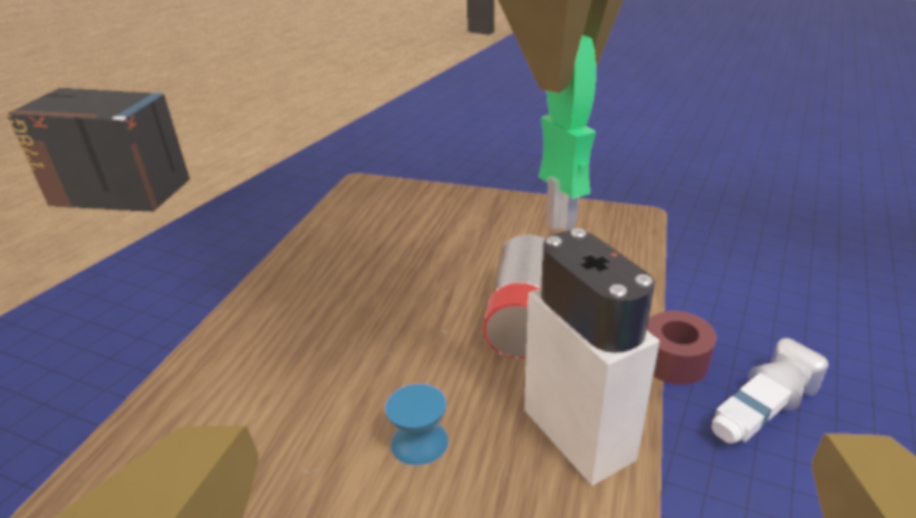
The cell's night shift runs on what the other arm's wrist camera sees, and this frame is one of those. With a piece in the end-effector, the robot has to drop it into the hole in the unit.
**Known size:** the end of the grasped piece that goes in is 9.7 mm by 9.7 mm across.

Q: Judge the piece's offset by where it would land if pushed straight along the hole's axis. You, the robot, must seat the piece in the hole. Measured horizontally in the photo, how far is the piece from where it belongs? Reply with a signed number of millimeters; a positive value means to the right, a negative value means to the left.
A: -12.3 mm
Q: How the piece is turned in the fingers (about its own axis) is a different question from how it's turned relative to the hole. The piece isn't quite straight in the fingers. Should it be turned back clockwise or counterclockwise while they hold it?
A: It should be turned back counterclockwise, 23 degrees.
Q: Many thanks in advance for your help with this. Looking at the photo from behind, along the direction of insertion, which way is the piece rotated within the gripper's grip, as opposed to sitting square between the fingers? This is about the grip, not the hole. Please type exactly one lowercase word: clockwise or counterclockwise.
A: clockwise
